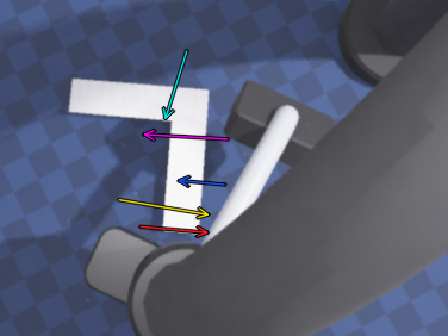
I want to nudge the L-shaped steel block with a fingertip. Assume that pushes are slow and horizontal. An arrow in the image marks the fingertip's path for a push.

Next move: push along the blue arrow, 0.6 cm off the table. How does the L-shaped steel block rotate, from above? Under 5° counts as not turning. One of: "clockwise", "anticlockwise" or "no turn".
clockwise

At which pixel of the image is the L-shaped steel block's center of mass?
(159, 135)

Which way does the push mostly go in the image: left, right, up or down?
left

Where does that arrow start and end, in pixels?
From (224, 184) to (179, 180)
